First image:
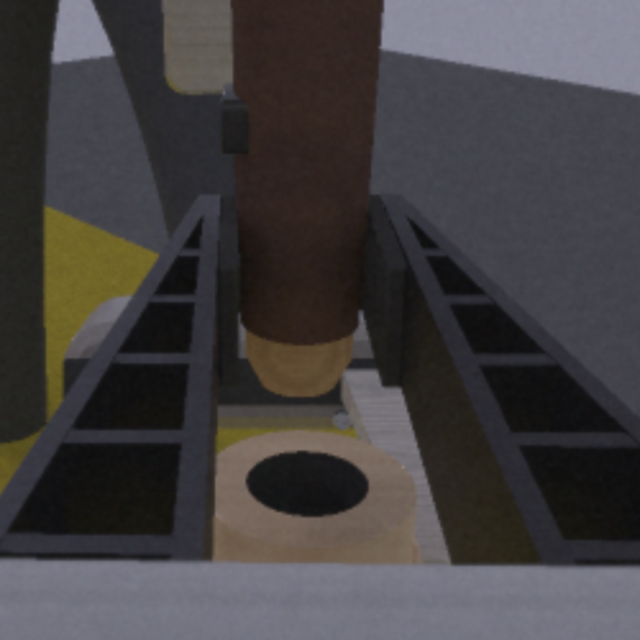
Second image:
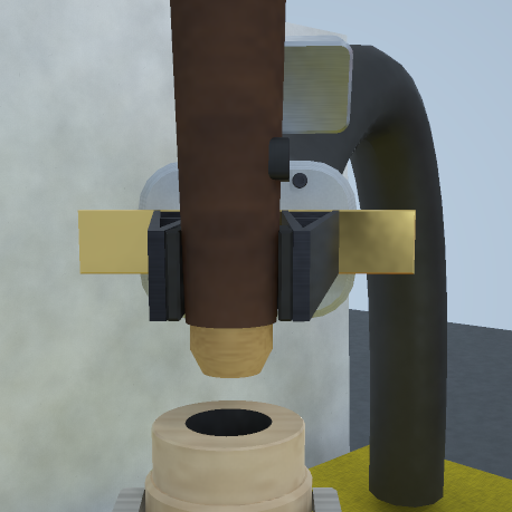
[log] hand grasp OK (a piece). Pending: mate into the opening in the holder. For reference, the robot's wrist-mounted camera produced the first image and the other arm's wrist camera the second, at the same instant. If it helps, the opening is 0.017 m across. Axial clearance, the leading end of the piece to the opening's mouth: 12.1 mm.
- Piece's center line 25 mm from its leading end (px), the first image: (302, 212)
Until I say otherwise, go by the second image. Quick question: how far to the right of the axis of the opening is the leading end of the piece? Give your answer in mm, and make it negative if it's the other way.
1
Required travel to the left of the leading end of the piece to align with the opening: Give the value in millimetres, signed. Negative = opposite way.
1
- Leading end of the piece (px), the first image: (298, 379)
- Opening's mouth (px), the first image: (307, 482)
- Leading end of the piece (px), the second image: (231, 371)
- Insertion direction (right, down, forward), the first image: [0.02, 0.95, 0.32]
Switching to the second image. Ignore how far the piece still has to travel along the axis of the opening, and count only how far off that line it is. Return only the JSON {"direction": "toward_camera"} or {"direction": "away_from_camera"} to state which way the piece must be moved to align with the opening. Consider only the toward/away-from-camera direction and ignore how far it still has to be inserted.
{"direction": "away_from_camera"}
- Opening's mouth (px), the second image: (228, 421)
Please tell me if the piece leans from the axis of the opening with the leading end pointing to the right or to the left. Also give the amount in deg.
0°
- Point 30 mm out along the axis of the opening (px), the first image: (311, 281)
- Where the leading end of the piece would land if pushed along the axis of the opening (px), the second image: (232, 434)
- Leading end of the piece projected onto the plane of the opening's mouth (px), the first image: (296, 454)
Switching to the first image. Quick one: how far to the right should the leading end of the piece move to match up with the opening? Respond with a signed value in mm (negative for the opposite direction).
2
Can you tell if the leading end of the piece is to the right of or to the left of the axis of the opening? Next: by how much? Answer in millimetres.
2 mm left
